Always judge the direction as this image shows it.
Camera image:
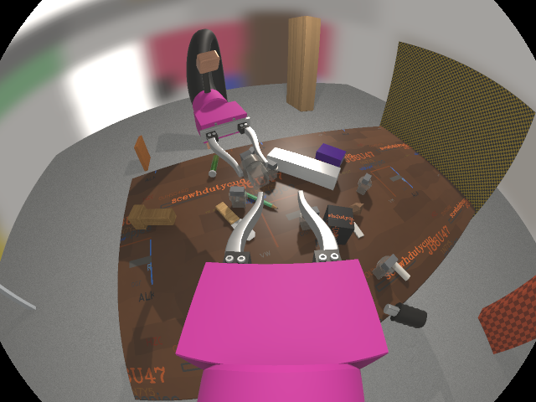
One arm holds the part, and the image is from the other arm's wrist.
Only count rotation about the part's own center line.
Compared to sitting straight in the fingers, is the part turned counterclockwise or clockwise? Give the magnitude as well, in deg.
Counterclockwise, 10 deg

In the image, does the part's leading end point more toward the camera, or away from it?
Toward
